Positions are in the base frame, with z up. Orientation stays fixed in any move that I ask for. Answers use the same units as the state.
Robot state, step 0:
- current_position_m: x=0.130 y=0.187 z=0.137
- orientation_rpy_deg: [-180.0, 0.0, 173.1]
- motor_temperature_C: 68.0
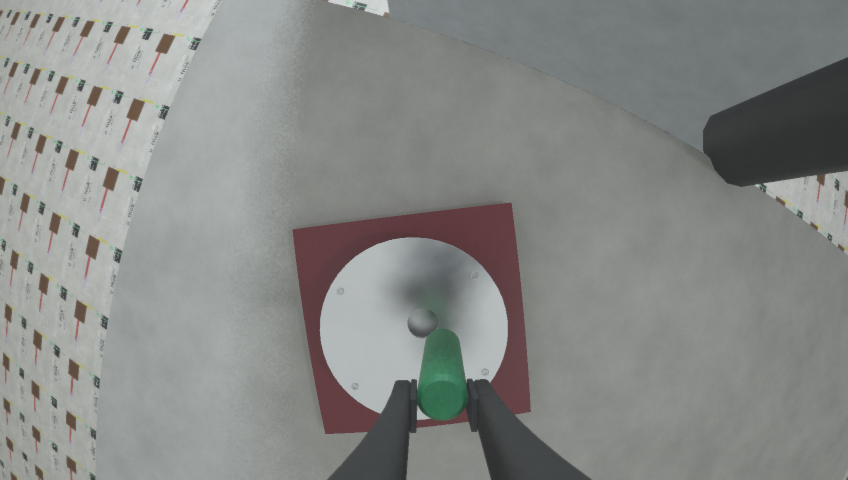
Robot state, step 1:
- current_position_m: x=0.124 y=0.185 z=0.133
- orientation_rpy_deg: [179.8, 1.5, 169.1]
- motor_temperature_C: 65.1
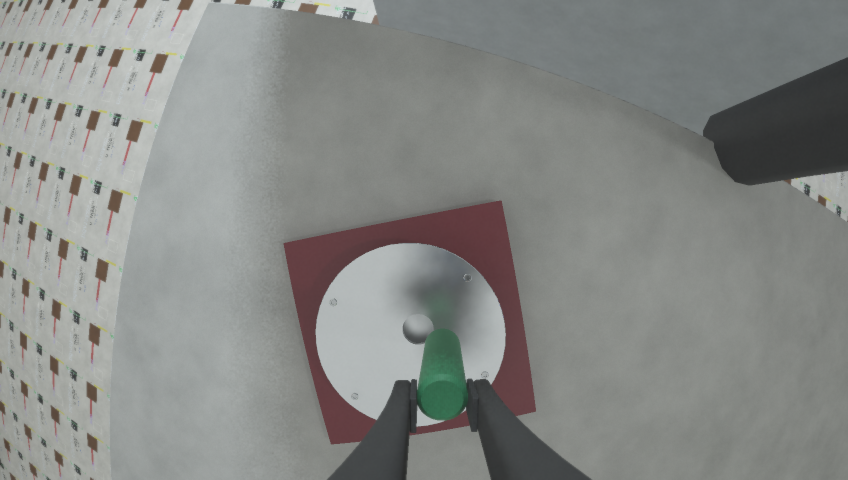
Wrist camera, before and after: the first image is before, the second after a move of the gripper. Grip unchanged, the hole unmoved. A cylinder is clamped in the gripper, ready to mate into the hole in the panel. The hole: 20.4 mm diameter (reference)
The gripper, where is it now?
x=0.124 y=0.185 z=0.133
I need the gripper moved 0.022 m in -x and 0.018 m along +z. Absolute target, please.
x=0.102 y=0.185 z=0.151
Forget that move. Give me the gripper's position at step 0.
x=0.130 y=0.187 z=0.137
